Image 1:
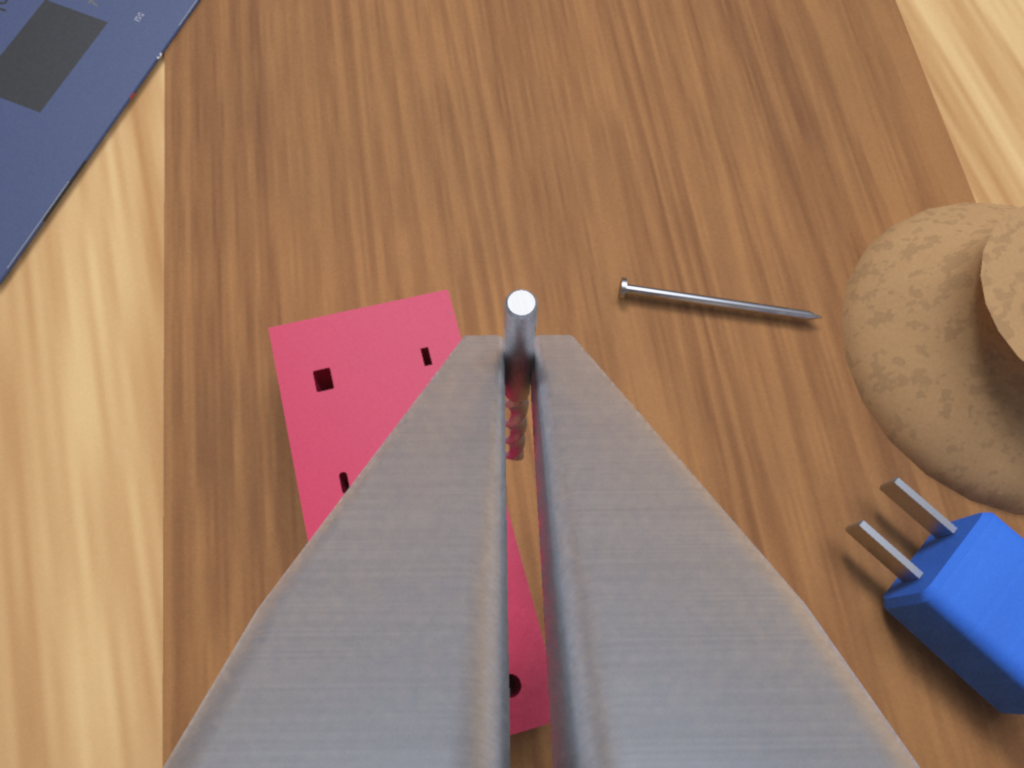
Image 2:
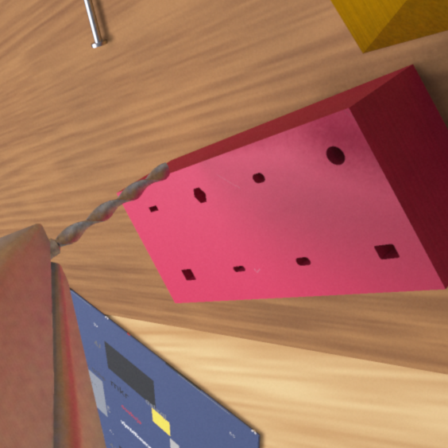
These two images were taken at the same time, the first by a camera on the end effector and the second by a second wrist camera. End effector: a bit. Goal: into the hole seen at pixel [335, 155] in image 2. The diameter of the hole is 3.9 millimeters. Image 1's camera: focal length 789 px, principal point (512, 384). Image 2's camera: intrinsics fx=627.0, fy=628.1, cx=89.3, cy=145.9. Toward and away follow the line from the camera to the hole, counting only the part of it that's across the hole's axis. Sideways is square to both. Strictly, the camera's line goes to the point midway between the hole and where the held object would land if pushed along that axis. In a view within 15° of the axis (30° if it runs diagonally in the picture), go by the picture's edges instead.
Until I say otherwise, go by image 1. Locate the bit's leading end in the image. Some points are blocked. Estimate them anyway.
(513, 456)
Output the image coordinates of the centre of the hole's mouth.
(510, 685)
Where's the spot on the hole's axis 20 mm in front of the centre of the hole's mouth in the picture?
(518, 687)
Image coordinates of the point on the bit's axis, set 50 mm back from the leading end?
(519, 342)
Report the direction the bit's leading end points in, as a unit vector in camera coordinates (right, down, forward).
[-0.01, 0.36, 0.93]
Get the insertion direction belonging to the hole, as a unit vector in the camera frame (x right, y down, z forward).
[-0.06, 0.35, 0.94]
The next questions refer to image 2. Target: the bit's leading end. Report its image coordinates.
(166, 169)
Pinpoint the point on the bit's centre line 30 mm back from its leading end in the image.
(68, 236)
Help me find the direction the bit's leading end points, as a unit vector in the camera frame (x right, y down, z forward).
[0.74, -0.45, 0.49]
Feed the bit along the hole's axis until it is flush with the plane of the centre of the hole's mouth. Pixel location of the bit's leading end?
(192, 153)
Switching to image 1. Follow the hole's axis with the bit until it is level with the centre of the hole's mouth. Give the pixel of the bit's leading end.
(510, 468)
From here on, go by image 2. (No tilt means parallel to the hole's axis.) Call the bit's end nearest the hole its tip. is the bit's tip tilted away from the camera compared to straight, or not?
no
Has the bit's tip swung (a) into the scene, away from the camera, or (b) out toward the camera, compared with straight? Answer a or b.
b
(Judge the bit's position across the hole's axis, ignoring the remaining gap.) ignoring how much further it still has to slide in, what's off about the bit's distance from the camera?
it's too far
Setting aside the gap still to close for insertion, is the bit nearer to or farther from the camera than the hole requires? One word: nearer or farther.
farther
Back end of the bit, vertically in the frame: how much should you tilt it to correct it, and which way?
2.4°, up
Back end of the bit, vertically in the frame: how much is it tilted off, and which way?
2.4°, down
